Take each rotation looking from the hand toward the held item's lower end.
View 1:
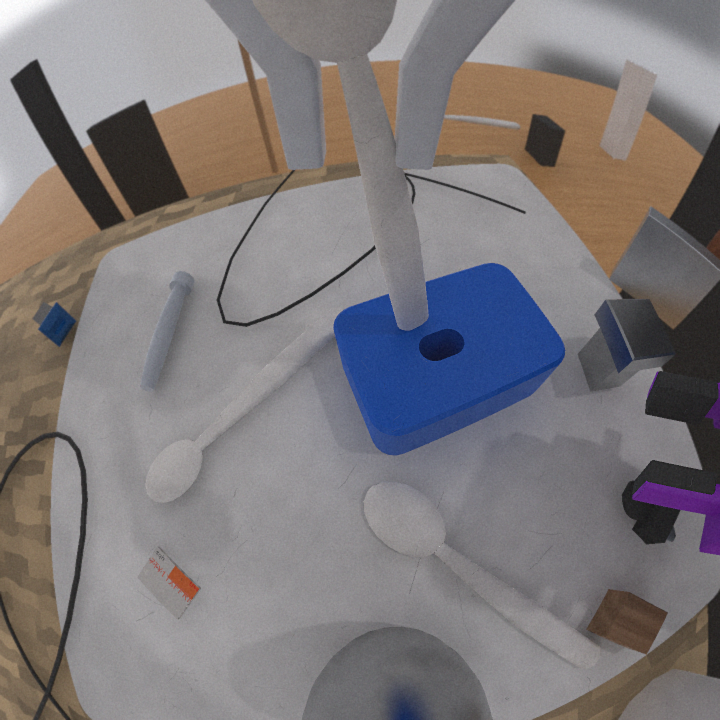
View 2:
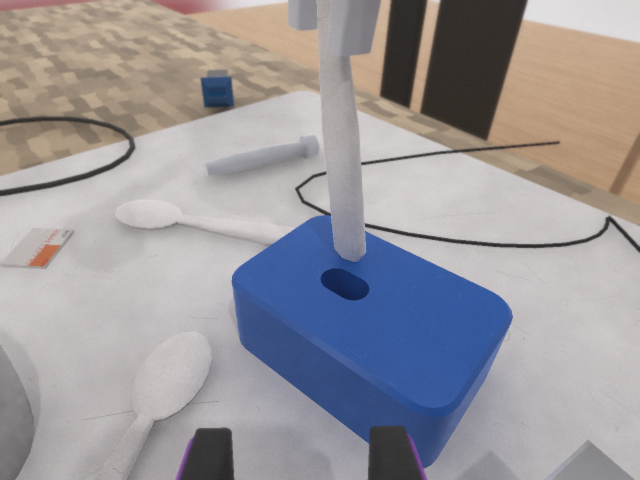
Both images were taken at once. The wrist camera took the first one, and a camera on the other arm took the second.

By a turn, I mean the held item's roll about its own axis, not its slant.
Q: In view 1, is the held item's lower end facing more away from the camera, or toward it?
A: away

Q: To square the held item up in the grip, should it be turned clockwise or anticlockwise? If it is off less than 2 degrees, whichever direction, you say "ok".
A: clockwise

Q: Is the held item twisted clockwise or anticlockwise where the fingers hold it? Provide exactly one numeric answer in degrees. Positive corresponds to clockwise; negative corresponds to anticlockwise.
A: -22
